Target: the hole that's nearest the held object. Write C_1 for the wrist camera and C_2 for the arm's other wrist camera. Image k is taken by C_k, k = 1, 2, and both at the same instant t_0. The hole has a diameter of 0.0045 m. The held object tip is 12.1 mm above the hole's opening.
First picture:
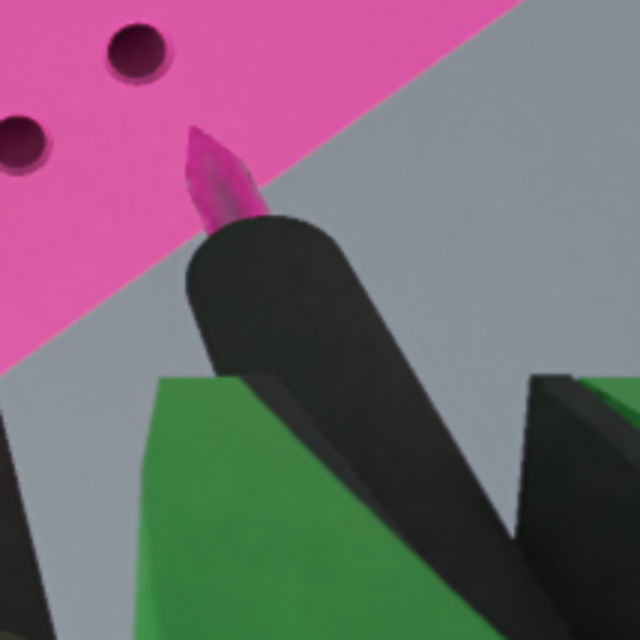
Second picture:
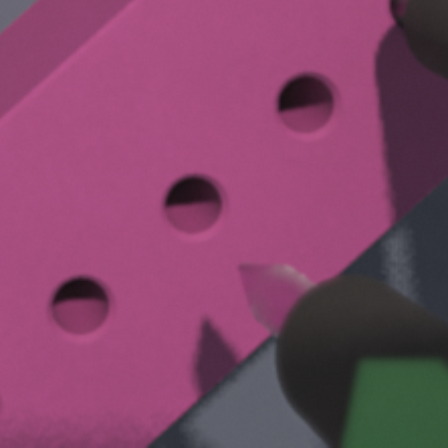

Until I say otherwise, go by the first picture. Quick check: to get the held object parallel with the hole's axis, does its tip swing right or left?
left

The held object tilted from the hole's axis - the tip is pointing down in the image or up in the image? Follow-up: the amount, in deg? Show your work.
Tip at [193, 128]
20 mm back along its center line: [298, 348]
If it were straight, that would be at [334, 310]
The difference has a component of 41.7 px down in the image
At about 18.71 px/mm, that's 41.7 / 18.71 = 2.2 mm
Its rear end leans asin(2.2 / 20) = 6° that way, so its tip points up in the image
Final answer: up, 6°
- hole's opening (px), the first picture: [138, 52]
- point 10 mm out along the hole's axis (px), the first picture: [181, 107]
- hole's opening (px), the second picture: [194, 207]
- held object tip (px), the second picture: [242, 267]
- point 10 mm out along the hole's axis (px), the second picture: [234, 261]
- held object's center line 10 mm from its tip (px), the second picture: [308, 321]
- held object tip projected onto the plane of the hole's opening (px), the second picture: [193, 201]
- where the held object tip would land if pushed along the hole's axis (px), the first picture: [140, 59]

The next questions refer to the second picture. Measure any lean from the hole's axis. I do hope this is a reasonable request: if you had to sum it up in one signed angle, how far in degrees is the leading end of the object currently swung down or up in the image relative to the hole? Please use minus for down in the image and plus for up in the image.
-6°

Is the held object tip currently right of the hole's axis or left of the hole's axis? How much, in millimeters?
left, 0.1 mm

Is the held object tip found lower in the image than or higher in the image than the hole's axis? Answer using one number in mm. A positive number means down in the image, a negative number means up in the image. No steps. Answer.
-0.5

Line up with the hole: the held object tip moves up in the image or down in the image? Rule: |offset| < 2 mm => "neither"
neither
